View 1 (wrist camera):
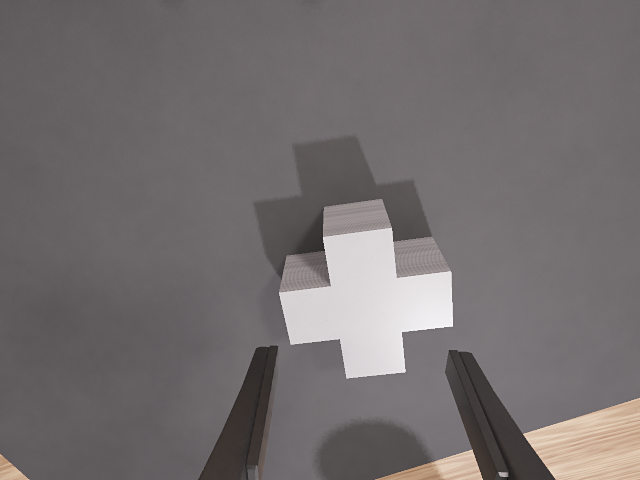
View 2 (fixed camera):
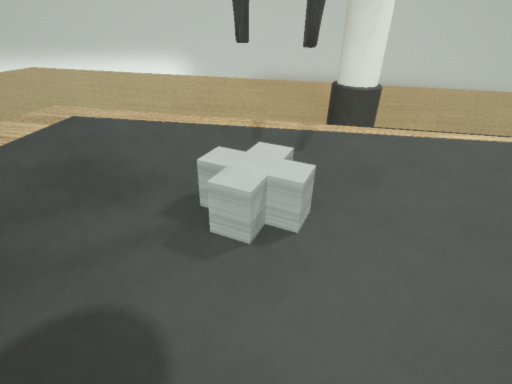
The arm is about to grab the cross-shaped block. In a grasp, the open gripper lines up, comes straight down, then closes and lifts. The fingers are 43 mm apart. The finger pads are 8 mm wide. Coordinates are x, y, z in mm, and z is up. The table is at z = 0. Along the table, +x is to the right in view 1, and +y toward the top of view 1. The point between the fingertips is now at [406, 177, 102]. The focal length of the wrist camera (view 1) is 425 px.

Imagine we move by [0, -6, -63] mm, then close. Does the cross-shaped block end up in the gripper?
No

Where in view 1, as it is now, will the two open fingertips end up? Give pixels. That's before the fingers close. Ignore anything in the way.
[296, 264] and [404, 266]

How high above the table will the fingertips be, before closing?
38 mm

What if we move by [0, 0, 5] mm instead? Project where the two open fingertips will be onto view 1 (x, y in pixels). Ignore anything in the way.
[276, 369] and [451, 373]

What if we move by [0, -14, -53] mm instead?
[295, 293] and [407, 295]

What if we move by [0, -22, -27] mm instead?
[290, 355] and [417, 358]

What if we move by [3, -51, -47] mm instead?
[303, 380] and [409, 382]

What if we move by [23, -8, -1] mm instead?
[366, 381] and [528, 385]

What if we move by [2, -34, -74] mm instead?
[304, 306] and [400, 308]

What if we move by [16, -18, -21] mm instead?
[336, 358] and [472, 362]
